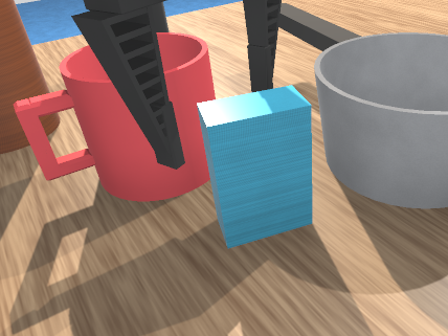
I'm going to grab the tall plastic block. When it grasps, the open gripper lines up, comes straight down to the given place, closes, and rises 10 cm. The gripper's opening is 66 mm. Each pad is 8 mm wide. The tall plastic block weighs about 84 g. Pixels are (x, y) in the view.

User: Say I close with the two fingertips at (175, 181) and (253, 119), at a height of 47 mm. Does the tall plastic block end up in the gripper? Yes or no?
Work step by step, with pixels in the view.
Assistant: Way in: clear.
The fingers overlap it by 28 mm from their tips.
They only catch its edge, so the first finger pushes it aside.
Answer: No
